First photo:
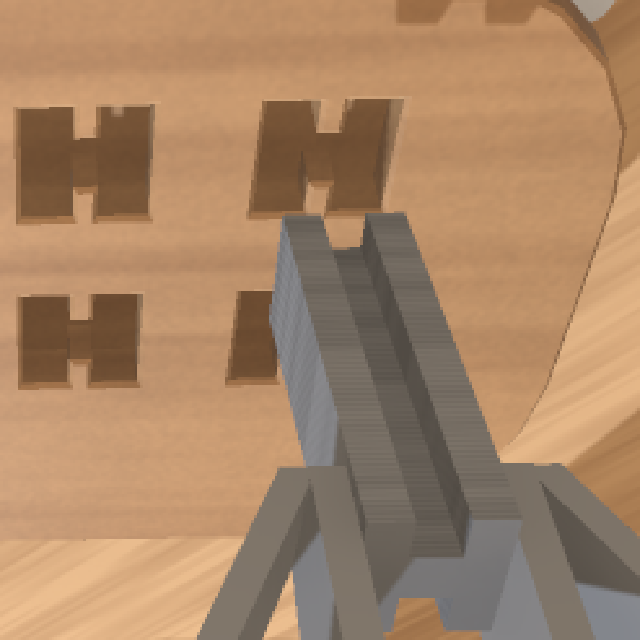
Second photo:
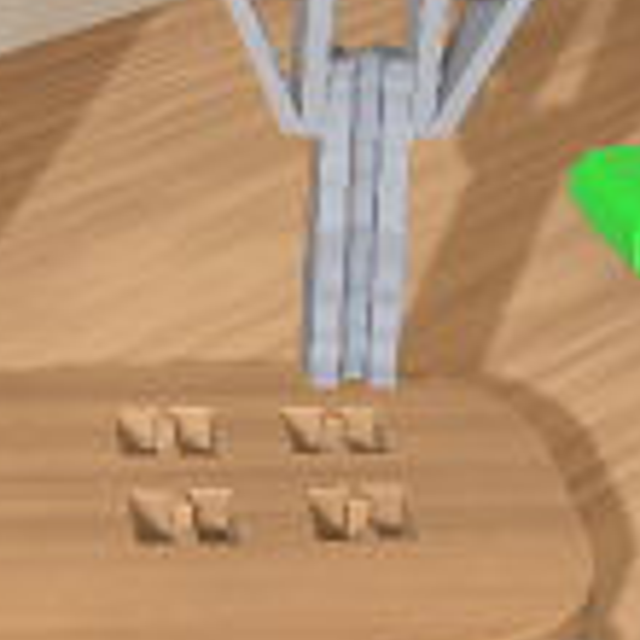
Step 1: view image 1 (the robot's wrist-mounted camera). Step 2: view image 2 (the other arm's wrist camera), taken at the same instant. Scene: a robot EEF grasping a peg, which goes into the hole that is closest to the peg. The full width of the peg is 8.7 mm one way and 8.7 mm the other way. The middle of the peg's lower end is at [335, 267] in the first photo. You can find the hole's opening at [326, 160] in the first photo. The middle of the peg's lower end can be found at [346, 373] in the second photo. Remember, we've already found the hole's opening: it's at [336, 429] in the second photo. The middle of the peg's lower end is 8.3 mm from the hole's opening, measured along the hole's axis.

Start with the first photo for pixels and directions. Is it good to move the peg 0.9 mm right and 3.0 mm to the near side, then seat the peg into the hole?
No. Tilt the peg's rear end 3.3° left and 8.2° to the far side, pivoting on its leading end. Then make that move, and push it straight in.
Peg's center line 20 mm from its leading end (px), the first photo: [387, 435]
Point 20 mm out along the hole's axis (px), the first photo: [364, 347]
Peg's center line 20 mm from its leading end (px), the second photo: [356, 185]
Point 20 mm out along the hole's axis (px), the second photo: [348, 257]
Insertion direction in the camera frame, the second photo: [-0.08, 0.86, 0.51]
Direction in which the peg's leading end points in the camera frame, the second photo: [-0.07, 0.92, 0.38]
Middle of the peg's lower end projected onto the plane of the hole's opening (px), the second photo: [341, 443]
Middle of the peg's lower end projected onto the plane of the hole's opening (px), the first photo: [321, 194]
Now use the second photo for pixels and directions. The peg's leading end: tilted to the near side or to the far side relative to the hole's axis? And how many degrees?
Near side, 8.8°
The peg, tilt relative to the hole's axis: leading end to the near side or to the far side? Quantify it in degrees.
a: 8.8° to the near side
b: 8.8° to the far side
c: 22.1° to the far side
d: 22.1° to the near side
a
